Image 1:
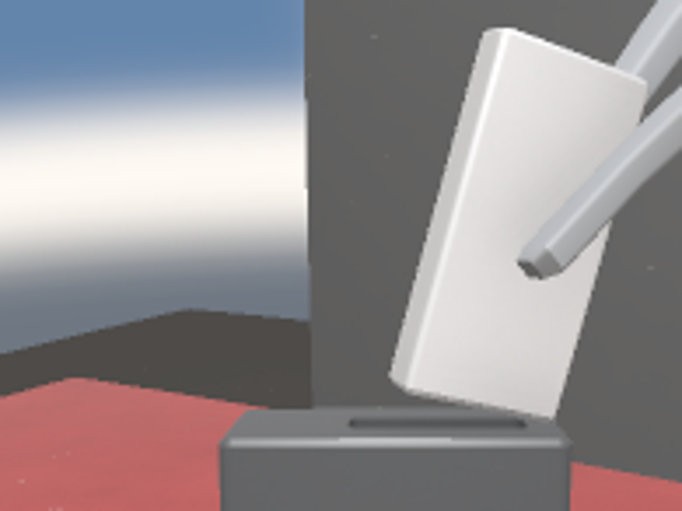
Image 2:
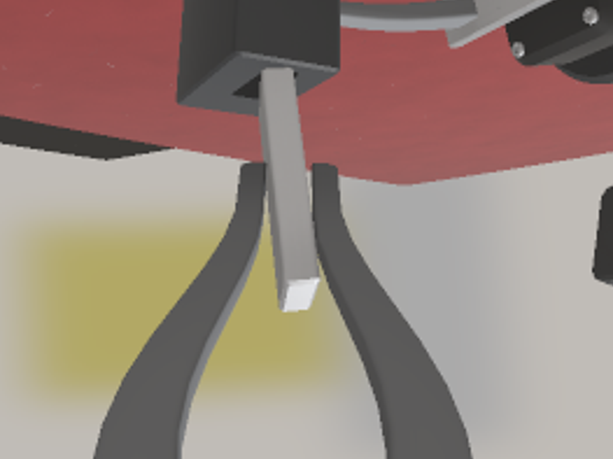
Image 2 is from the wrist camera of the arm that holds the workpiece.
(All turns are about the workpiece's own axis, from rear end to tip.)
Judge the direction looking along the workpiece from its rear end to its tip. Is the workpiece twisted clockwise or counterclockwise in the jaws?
clockwise
